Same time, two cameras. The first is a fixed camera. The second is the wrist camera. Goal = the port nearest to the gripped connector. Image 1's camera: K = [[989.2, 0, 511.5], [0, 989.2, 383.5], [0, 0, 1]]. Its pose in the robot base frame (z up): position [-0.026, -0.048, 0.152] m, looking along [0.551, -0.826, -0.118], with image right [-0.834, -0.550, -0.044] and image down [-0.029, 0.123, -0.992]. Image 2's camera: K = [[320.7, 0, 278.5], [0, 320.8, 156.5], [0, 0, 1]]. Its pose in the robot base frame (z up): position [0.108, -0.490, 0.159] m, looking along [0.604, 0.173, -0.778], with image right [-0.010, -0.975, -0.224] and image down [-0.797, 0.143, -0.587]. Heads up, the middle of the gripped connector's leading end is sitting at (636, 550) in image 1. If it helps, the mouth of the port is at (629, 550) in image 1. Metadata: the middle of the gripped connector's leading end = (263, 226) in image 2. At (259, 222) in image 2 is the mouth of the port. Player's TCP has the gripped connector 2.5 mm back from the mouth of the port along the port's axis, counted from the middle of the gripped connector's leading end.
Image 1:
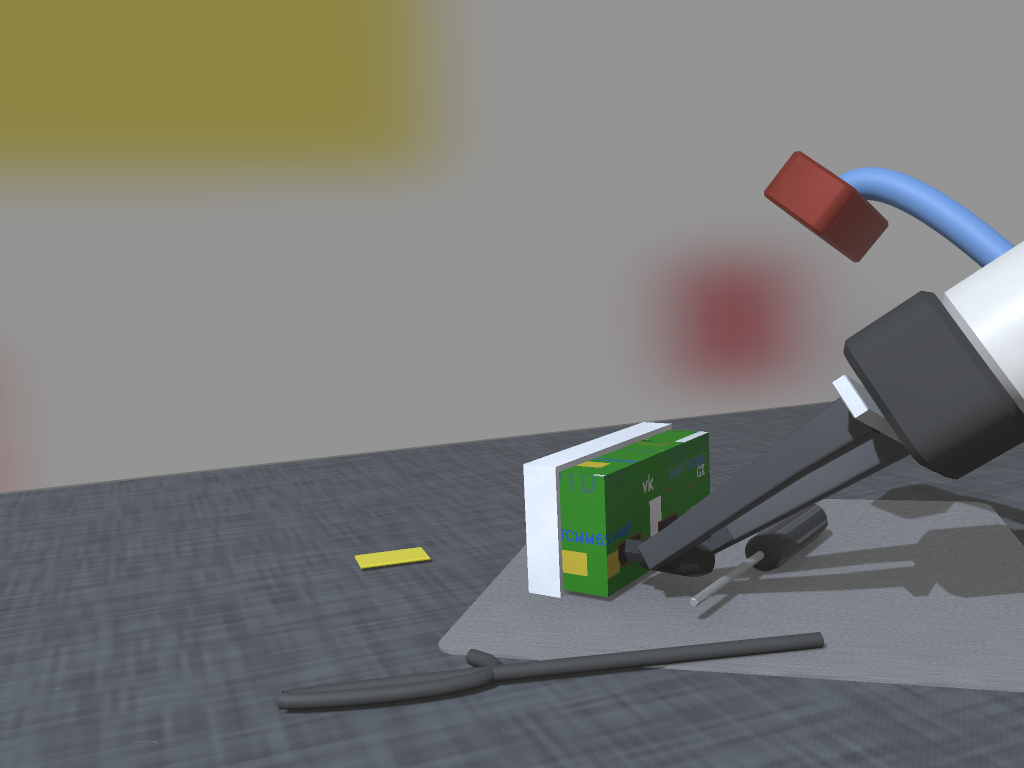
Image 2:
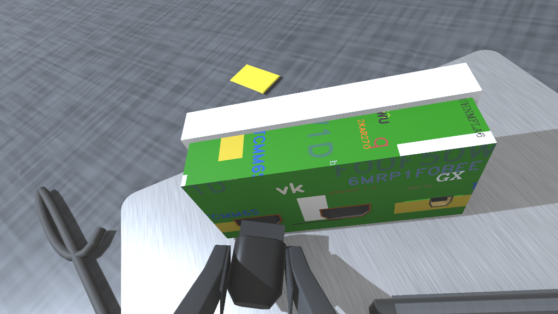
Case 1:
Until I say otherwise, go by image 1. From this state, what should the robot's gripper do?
Tilt the gripped connector's rear end 6 degrees away from the camera, pivoting on its tip. Turn it 17 degrees counterclockwise, as seen from its rear end. Shift the gripped connector 1 mm down in the image and 2 mm towards the camera. Then slide it straight in.
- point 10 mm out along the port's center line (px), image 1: (649, 553)
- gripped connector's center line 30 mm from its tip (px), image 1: (693, 559)
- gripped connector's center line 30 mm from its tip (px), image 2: (254, 290)
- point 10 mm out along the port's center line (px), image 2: (258, 241)
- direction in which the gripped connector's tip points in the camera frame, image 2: [0.10, -0.80, 0.59]
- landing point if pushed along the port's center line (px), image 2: (263, 221)
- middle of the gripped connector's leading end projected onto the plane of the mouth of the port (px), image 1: (631, 549)
